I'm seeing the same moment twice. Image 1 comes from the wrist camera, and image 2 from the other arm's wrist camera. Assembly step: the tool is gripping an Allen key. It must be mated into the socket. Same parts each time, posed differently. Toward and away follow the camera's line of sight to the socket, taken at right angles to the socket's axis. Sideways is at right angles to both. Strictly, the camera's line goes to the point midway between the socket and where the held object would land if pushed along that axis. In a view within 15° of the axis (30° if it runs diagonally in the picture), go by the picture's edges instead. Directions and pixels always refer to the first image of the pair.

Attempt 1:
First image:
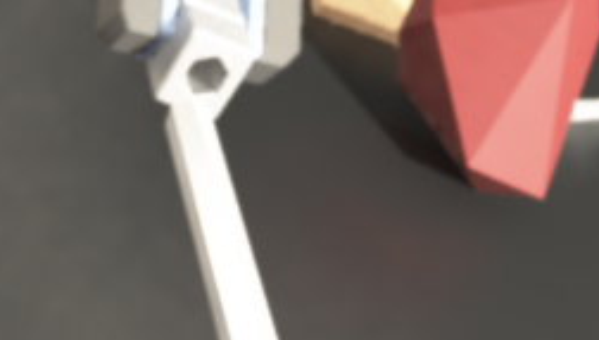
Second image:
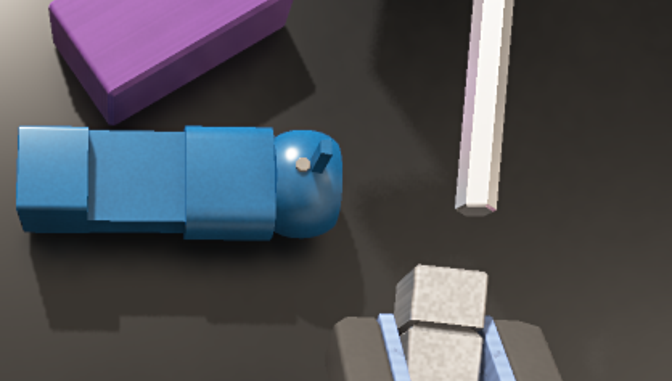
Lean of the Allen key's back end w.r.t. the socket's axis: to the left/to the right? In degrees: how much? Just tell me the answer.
0°

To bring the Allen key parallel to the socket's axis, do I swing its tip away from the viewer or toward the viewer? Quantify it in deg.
0°

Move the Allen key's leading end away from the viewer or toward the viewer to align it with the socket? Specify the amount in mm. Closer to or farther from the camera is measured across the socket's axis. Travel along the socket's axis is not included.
Away, 2 mm

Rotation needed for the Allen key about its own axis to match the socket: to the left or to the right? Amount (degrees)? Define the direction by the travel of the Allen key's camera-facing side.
Right, 14°

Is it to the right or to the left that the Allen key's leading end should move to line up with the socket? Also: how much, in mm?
Right, 3 mm
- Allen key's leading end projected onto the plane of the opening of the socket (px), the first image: [174, 73]

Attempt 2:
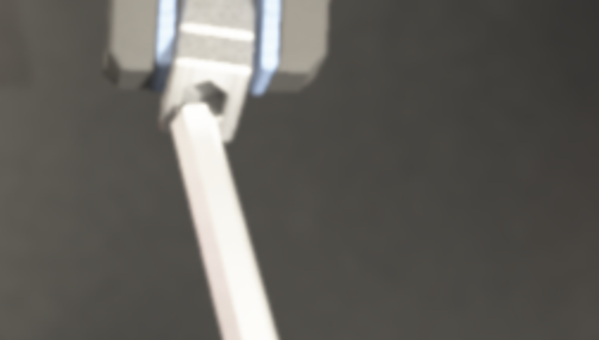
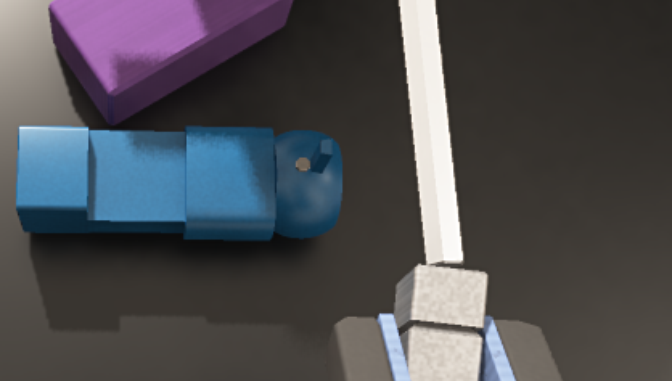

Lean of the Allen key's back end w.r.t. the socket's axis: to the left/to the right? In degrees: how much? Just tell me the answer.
Right, 12°

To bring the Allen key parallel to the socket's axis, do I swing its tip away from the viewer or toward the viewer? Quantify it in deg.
Toward, 1°

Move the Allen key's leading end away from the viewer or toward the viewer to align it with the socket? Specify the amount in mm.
Toward, 1 mm

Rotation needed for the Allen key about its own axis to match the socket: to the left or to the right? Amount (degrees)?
Left, 21°

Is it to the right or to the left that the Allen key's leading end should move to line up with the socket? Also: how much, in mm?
Right, 1 mm
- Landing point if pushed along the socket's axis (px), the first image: [193, 112]

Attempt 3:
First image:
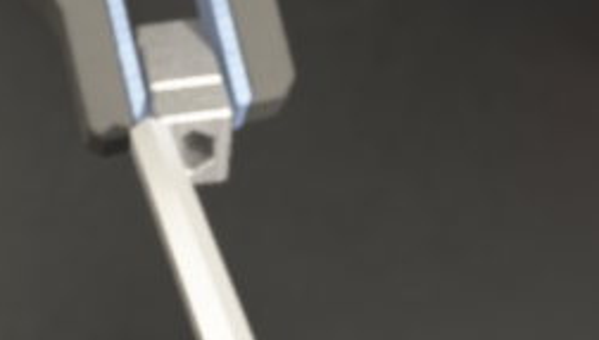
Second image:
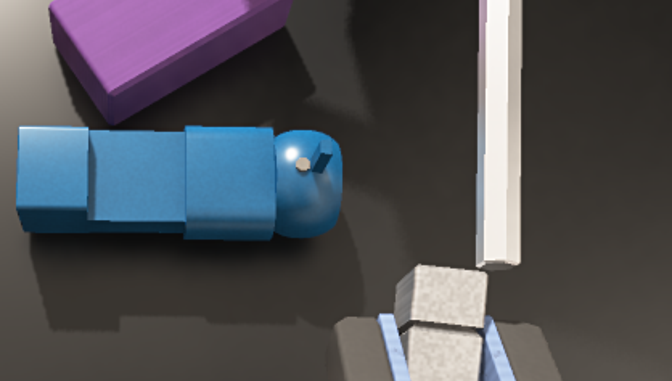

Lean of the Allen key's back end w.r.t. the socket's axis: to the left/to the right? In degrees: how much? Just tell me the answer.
Right, 4°

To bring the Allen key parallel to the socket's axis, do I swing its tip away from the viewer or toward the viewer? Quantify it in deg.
0°

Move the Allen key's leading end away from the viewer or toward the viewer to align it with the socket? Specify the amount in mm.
Away, 5 mm

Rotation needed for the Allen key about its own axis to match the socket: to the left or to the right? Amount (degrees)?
Right, 2°

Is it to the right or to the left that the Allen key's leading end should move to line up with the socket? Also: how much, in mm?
Right, 5 mm
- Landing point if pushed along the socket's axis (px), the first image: [147, 130]
